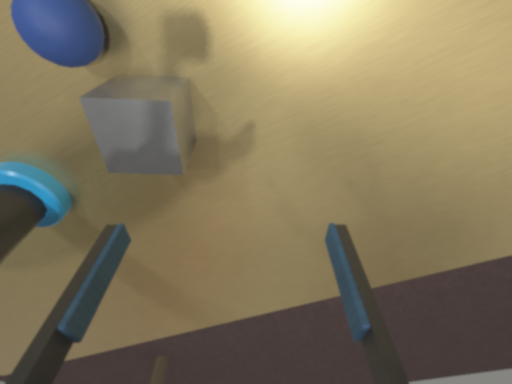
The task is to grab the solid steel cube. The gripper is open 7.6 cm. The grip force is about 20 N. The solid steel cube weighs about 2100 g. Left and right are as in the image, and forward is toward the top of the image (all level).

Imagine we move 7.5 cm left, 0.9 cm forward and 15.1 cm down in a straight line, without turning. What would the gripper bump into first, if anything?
The solid steel cube
